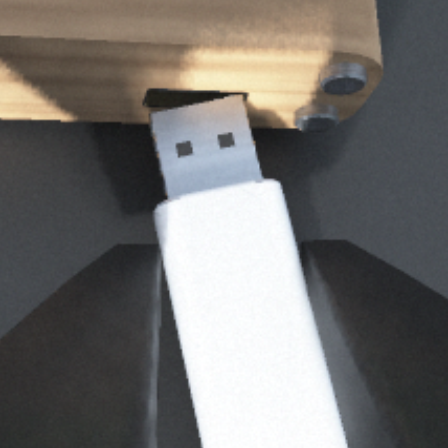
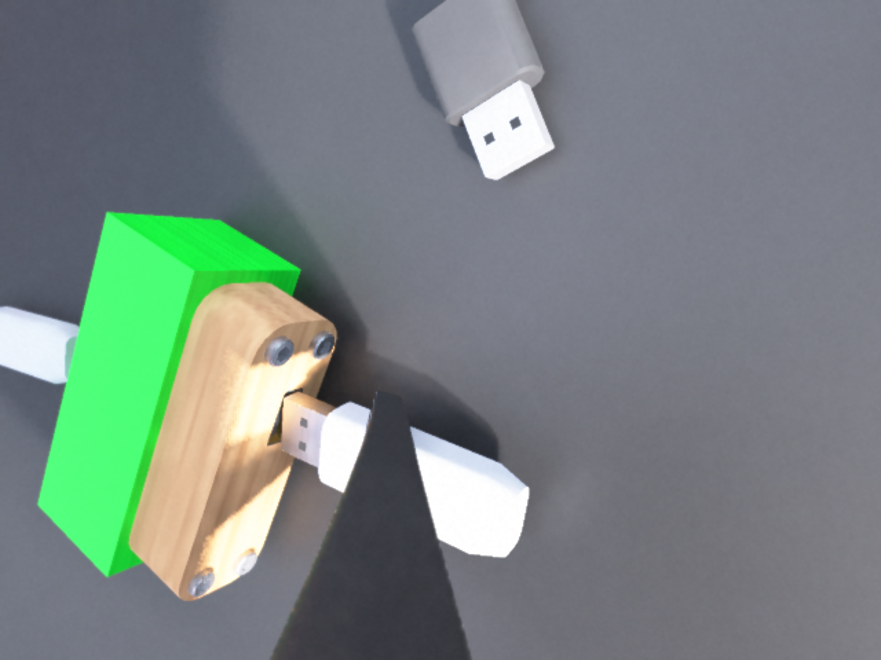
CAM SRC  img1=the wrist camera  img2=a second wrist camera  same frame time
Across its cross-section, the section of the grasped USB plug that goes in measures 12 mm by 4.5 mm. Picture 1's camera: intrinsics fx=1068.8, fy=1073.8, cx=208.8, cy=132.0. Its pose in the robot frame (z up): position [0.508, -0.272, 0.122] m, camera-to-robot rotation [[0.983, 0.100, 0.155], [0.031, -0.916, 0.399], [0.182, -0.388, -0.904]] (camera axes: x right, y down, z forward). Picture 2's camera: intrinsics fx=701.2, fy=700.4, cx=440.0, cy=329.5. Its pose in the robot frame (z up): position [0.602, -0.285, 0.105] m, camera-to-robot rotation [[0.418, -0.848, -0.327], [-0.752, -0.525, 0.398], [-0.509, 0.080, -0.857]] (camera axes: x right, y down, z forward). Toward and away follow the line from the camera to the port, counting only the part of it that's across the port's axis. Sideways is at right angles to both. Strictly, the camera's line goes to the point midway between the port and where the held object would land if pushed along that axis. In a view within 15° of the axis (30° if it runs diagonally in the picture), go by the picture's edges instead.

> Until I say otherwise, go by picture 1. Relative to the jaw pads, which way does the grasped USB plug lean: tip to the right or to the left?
Left
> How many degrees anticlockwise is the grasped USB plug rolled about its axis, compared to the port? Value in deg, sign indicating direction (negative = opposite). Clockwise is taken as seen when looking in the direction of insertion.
+9.5
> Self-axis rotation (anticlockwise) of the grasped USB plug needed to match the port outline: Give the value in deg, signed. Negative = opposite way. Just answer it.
-9.5
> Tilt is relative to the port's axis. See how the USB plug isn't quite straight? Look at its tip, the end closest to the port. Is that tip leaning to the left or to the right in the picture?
Left
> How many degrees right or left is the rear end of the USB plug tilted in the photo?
10.3° right.
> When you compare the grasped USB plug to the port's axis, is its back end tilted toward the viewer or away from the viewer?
Away
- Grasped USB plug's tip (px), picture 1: (195, 108)
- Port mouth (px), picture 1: (195, 99)
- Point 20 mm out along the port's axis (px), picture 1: (201, 251)
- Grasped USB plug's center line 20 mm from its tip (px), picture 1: (230, 260)
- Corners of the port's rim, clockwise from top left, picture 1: (149, 88), (246, 92), (238, 108), (144, 105)
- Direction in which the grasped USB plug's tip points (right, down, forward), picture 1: [-0.22, -0.92, 0.31]
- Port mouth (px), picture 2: (284, 416)
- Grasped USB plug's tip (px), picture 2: (289, 420)
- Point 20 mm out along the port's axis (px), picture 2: (356, 470)
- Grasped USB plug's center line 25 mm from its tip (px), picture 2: (390, 465)
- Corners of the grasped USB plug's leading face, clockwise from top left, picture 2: (282, 397), (298, 390), (295, 442), (280, 450)
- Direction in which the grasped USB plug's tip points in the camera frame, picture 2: [-0.85, -0.28, 0.44]
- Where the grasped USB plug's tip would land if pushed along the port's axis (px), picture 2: (284, 417)
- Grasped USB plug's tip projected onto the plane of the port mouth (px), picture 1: (194, 99)
